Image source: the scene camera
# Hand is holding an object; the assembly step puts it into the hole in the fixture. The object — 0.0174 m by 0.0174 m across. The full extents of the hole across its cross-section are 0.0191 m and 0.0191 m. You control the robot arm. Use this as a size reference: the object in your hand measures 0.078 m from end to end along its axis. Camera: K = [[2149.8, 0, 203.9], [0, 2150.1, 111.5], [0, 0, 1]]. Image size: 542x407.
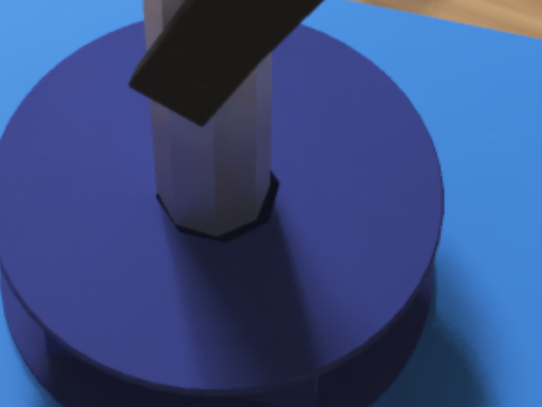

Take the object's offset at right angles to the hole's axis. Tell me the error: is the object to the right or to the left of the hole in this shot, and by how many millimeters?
To the left, 0.8 millimeters
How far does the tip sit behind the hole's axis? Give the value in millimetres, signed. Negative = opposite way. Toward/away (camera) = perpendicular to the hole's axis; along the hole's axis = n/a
0.2
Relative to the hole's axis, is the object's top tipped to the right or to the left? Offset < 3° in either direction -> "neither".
neither
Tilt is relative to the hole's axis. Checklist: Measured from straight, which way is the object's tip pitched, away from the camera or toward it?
The tip is pitched 3° away from the camera.
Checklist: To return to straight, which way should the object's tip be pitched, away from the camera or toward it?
The tip should be pitched 3° toward the camera.
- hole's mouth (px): [218, 190]
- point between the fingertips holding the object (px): [197, 36]
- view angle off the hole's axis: 33°
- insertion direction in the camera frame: [0.01, 0.58, 0.82]
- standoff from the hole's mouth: 0.6 mm
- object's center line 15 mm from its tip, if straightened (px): [212, 135]
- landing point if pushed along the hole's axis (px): [213, 188]
